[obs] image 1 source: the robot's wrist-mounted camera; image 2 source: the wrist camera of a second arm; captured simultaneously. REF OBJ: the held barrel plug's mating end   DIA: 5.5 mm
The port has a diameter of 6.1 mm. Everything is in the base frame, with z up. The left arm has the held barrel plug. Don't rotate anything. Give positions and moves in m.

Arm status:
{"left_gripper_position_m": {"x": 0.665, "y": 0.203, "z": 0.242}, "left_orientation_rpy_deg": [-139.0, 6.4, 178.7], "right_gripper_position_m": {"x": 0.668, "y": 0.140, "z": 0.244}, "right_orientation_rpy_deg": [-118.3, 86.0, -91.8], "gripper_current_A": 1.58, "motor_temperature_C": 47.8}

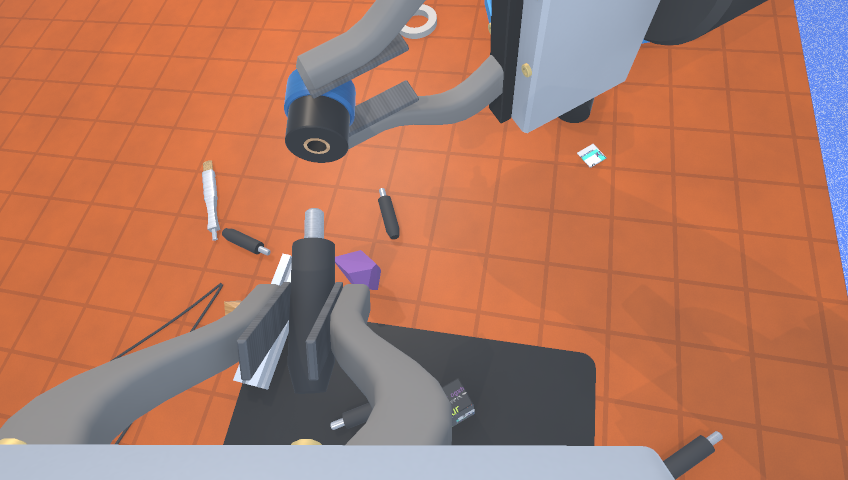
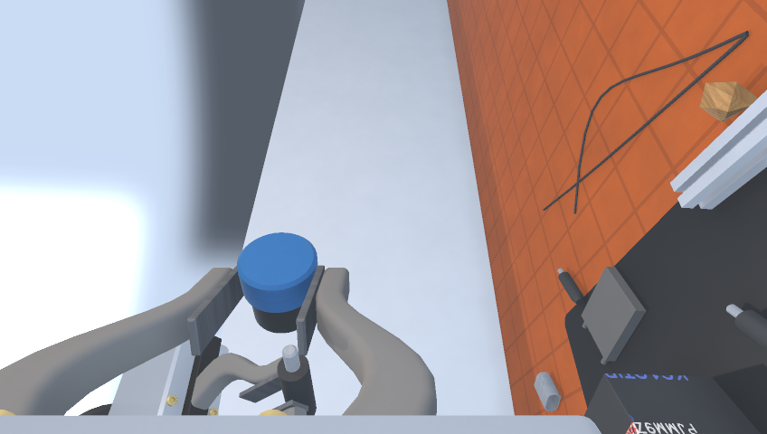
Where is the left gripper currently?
{"x": 0.665, "y": 0.203, "z": 0.242}
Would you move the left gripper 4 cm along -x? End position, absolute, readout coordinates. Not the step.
{"x": 0.625, "y": 0.203, "z": 0.242}
